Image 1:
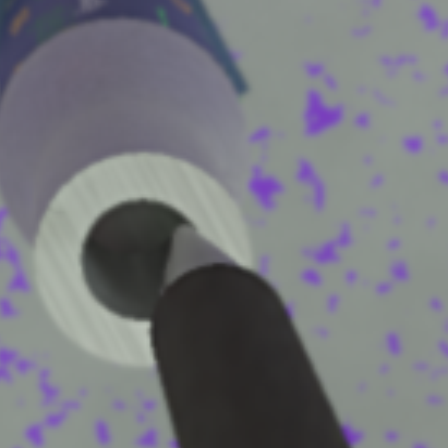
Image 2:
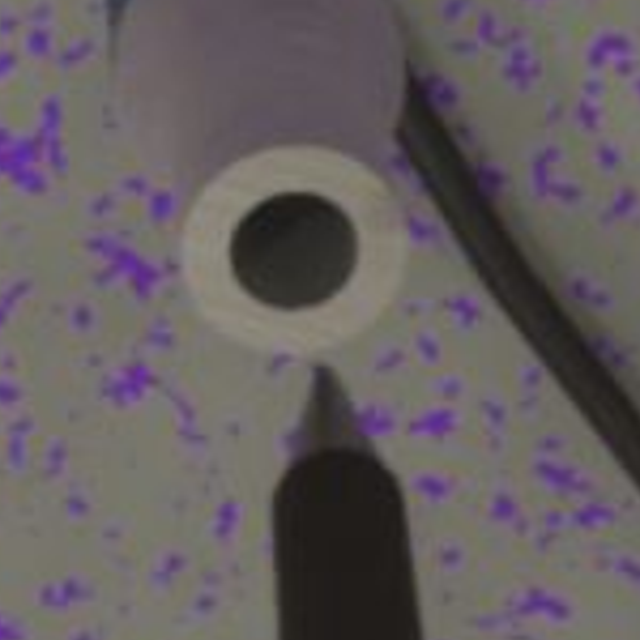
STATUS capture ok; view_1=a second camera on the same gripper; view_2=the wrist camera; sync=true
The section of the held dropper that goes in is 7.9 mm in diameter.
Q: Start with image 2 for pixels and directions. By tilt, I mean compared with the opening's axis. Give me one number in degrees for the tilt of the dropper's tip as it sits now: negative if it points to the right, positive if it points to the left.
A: -3°
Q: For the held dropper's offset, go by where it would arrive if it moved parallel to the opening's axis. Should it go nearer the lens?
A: Yes
